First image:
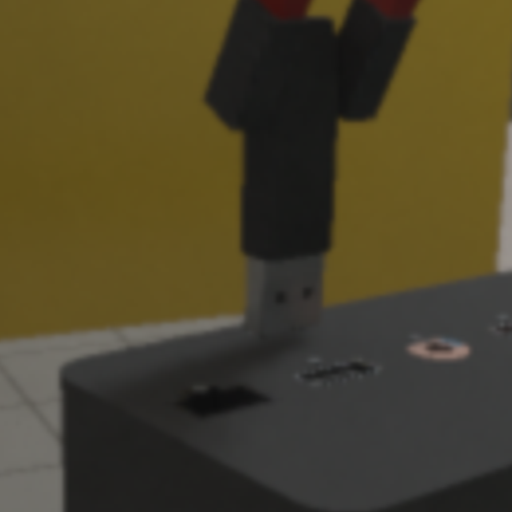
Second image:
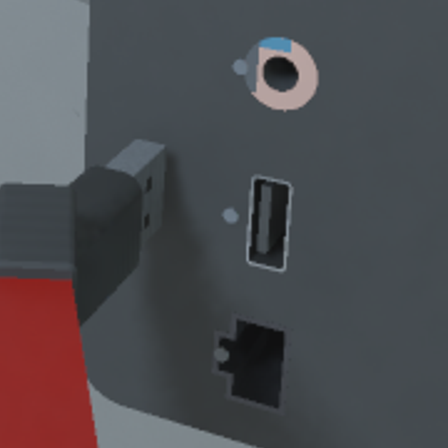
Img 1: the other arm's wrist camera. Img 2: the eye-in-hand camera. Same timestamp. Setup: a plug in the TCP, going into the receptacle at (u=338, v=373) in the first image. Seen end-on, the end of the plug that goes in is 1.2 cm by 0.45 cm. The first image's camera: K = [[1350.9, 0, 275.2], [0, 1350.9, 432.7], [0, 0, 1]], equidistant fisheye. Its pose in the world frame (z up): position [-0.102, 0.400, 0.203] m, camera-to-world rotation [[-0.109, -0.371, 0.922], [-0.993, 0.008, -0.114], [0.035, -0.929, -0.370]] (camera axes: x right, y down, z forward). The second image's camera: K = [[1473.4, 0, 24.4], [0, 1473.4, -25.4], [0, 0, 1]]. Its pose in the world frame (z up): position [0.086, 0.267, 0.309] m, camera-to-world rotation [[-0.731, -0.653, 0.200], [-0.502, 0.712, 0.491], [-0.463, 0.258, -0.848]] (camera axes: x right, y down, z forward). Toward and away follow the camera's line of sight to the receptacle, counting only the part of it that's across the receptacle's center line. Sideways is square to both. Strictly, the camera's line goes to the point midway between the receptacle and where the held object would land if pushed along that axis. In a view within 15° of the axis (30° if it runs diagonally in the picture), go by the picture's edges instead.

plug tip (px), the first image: (283, 327)
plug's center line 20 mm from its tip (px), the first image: (288, 200)
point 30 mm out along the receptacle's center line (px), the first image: (348, 169)
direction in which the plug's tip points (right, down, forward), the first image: [-0.03, 0.93, 0.37]
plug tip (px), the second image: (149, 182)
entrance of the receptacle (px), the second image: (268, 223)
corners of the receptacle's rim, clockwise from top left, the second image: (254, 177), (289, 185), (282, 269), (248, 261)
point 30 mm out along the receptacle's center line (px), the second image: (183, 329)
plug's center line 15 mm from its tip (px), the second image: (102, 227)
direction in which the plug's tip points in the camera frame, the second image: [0.46, -0.26, 0.85]
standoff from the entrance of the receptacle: 2 mm
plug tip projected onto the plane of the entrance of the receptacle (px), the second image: (155, 176)
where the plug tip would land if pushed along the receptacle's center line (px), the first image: (282, 340)

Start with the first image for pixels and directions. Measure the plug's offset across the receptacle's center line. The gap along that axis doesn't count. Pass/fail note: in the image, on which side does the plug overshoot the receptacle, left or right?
Left

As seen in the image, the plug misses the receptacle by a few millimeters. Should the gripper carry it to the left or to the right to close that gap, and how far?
To the right, 9 mm

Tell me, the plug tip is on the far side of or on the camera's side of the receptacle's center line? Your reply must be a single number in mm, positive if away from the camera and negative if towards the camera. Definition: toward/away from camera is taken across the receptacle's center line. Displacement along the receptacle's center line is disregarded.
14
